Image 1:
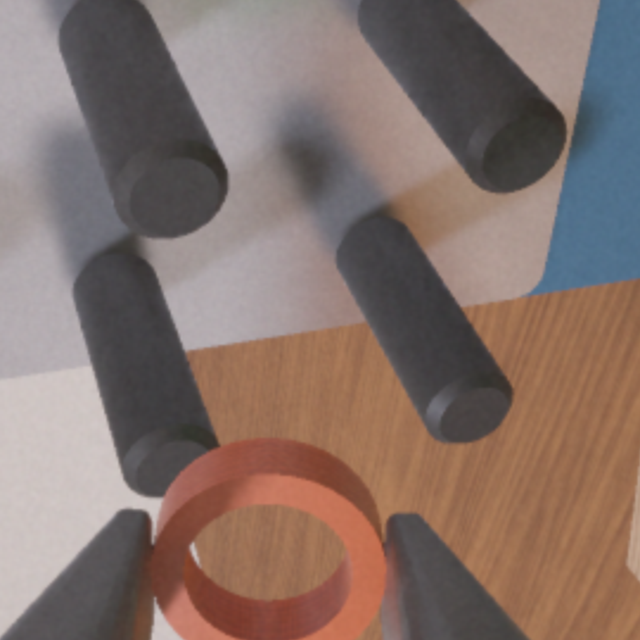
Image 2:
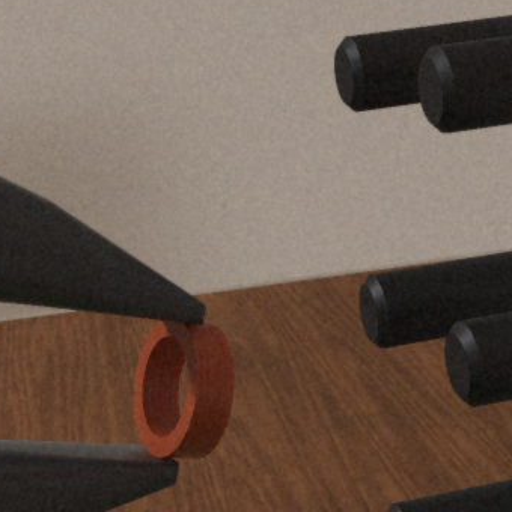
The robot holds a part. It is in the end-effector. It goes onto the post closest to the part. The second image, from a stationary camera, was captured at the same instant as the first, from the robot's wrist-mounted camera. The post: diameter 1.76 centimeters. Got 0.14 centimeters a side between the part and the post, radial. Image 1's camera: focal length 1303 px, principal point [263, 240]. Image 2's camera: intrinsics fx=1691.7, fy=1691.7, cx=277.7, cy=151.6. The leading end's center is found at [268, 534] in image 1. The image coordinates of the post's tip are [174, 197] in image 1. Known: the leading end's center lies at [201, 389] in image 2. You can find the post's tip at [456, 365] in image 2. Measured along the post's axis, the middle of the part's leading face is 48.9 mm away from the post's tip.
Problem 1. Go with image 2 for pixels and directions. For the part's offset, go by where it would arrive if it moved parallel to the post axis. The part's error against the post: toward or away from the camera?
Away

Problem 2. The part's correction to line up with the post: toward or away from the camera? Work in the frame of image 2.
Toward

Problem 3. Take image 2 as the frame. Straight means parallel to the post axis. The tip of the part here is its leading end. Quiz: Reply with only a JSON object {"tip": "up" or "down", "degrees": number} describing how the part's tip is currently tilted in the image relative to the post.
{"tip": "down", "degrees": 13}

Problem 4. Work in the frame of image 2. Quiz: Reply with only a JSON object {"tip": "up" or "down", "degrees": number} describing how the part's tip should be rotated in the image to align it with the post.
{"tip": "up", "degrees": 13}

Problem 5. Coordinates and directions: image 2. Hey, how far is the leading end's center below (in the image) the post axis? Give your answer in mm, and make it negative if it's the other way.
-5

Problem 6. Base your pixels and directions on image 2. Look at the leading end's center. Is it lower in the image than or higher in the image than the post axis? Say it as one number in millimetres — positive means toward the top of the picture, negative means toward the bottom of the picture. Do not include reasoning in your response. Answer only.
+5

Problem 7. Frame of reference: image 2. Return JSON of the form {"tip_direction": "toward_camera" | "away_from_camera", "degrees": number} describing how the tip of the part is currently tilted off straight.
{"tip_direction": "away_from_camera", "degrees": 18}
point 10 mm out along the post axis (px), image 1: [191, 236]
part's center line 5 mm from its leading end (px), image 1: [268, 558]
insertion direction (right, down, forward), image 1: [-0.28, -0.57, 0.77]
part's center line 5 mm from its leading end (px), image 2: [179, 387]
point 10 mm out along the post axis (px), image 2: [410, 374]
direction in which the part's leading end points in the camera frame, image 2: [0.86, 0.14, 0.49]
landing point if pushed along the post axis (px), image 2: [424, 349]
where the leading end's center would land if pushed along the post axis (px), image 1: [178, 299]
